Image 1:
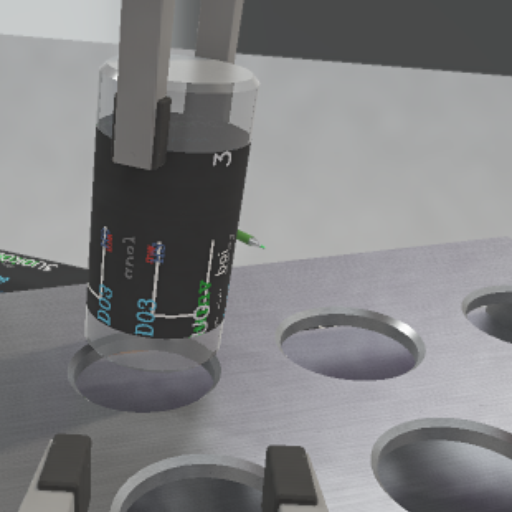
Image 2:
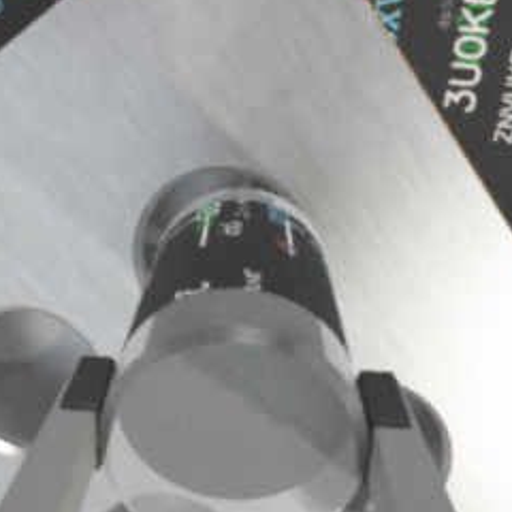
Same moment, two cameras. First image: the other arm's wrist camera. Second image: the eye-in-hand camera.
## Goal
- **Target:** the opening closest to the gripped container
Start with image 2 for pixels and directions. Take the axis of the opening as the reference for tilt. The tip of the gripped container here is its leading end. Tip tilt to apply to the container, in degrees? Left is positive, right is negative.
-5°

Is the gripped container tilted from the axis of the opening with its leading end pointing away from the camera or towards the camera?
towards

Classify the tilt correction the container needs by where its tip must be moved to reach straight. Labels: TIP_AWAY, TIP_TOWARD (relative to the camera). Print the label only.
TIP_AWAY
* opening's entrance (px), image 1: (144, 368)
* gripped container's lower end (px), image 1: (152, 340)
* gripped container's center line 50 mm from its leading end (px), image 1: (167, 195)
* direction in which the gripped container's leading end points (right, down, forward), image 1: [-0.08, 0.86, 0.50]
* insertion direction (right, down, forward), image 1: [0.02, 0.85, 0.52]
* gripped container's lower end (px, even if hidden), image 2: (240, 267)
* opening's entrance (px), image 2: (221, 257)
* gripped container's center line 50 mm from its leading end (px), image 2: (236, 352)
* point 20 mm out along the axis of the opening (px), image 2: (213, 278)
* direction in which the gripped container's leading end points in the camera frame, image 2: [0.07, -0.38, 0.92]
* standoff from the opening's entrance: 7.6 mm
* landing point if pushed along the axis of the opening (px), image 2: (242, 259)
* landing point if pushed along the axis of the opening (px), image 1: (152, 360)

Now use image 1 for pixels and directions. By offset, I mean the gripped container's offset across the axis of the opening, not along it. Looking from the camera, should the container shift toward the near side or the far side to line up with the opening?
Near side

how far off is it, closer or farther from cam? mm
farther, 5.1 mm
